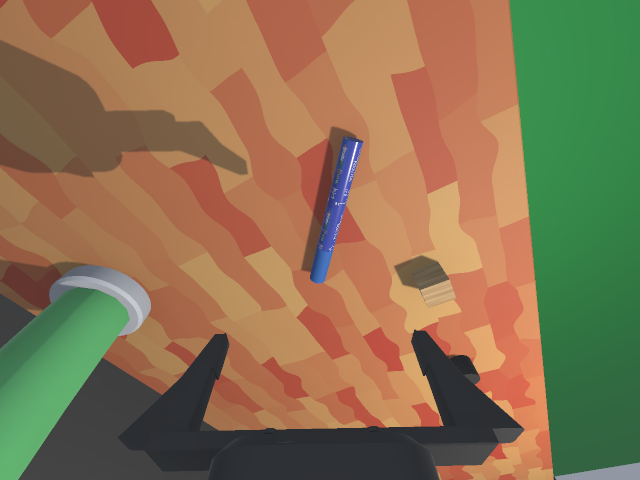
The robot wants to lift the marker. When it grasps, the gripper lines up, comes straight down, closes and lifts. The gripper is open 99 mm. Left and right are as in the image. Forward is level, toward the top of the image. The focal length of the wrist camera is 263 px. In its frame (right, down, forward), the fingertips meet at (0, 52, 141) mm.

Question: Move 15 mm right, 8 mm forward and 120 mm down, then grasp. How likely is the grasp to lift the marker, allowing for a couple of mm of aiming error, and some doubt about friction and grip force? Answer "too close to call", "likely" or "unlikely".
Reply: likely

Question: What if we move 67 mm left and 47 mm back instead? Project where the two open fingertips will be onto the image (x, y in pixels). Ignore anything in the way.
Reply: (134, 388) and (291, 385)

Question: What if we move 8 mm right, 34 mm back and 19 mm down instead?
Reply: (258, 348) and (406, 345)
